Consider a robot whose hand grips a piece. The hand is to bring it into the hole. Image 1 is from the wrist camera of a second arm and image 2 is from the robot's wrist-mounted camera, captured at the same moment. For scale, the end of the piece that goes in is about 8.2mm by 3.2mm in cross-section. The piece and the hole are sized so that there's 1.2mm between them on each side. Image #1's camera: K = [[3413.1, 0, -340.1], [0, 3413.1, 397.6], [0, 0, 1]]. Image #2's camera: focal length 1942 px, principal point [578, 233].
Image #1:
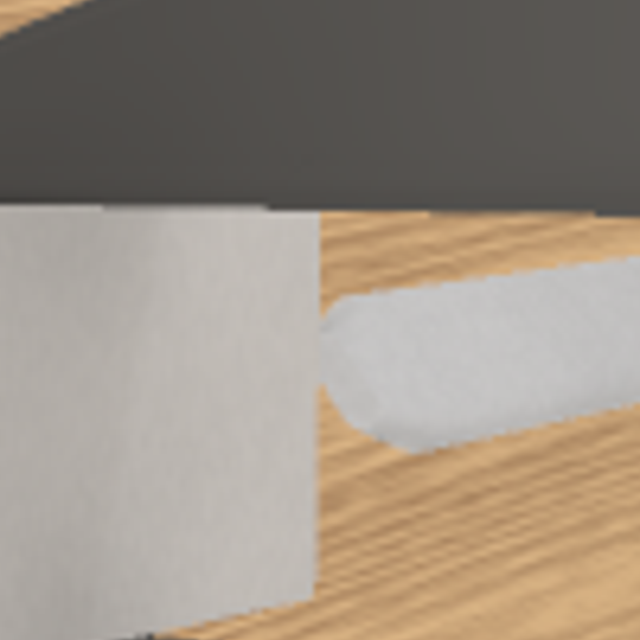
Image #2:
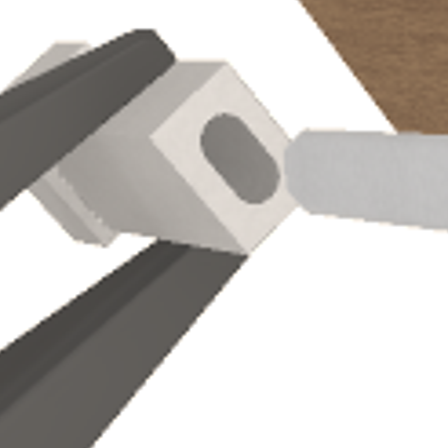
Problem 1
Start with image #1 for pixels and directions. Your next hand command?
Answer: Twist the piece 37° counterclockwise, as seen from its tail end. Then push it straight in.
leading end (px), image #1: [343, 381]
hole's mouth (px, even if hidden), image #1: [198, 394]
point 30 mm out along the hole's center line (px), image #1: [483, 364]
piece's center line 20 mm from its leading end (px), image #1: [528, 347]
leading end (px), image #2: [293, 169]
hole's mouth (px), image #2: [240, 159]
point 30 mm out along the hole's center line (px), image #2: [392, 173]
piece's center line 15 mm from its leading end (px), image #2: [365, 176]
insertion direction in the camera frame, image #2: [-0.59, -0.07, 0.80]
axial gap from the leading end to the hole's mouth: 12.5 mm
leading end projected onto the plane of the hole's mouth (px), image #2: [235, 164]
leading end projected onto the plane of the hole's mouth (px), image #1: [214, 395]
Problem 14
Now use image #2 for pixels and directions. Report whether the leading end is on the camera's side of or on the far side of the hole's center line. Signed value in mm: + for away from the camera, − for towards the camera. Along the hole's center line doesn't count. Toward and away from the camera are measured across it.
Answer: -0.5
